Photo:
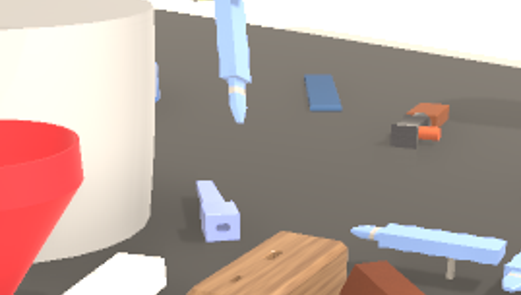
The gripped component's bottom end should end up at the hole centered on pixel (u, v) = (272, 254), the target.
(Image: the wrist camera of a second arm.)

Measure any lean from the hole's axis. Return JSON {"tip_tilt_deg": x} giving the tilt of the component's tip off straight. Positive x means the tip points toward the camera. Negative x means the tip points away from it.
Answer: {"tip_tilt_deg": 23}
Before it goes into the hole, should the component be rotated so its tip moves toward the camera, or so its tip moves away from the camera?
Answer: It should be rotated so its tip moves away from the camera.
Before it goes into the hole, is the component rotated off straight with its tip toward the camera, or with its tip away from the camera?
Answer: It's rotated with its tip toward the camera.
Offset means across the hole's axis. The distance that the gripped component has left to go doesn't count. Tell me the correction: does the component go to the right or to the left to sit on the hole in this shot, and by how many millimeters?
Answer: To the right, 9.2 millimeters
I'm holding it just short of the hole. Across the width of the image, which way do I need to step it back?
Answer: To the right.
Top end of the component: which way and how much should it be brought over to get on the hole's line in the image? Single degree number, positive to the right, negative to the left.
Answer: 3°
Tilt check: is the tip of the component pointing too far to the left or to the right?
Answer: right
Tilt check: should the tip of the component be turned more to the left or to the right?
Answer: left
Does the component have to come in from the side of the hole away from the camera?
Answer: Yes
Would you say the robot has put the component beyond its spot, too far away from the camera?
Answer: Yes
